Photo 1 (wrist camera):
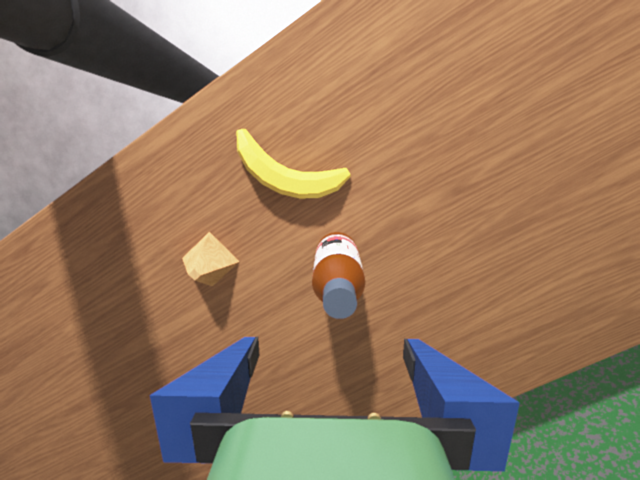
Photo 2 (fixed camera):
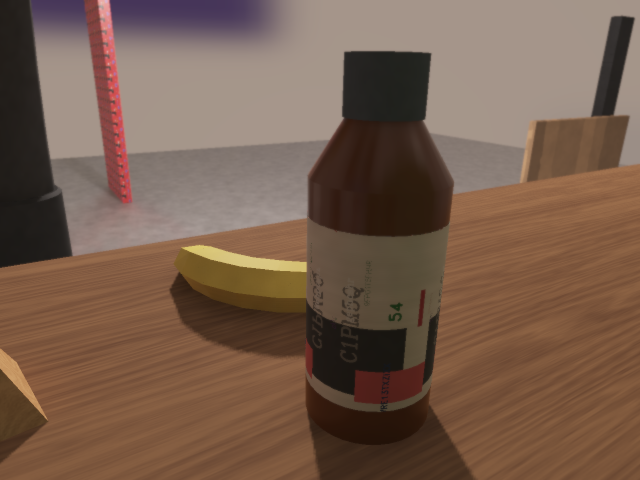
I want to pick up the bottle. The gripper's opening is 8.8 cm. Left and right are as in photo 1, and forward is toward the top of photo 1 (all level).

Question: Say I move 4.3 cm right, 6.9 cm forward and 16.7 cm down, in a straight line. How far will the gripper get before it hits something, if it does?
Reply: All the way

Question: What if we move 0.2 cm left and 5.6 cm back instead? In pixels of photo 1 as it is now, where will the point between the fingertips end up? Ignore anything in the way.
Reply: (326, 419)

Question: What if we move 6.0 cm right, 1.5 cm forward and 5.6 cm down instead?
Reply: (409, 286)
